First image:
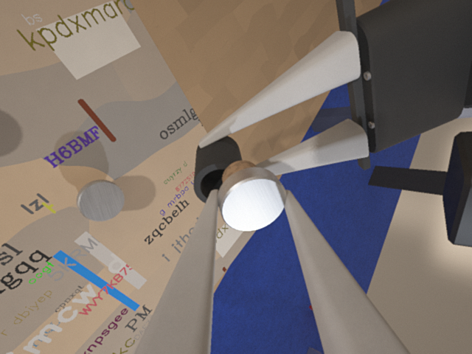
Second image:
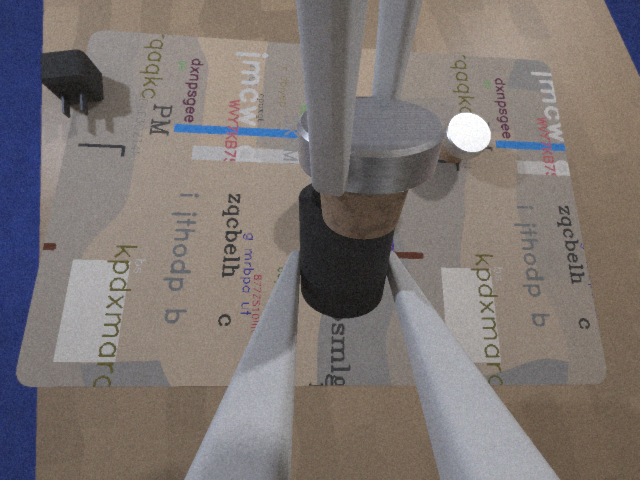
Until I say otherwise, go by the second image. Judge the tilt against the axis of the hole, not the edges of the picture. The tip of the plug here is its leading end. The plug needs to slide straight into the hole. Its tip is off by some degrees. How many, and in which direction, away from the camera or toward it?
8 degrees, away from the camera.

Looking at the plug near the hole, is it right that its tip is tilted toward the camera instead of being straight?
No

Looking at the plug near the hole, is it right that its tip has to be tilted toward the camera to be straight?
Yes

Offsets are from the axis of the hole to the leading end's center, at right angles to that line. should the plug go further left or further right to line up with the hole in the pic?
further left

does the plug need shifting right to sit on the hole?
no

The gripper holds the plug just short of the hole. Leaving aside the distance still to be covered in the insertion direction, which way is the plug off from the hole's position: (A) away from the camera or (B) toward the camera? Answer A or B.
B

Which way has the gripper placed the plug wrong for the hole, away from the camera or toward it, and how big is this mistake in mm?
Toward the camera, 13.8 mm.

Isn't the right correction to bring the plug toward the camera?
No
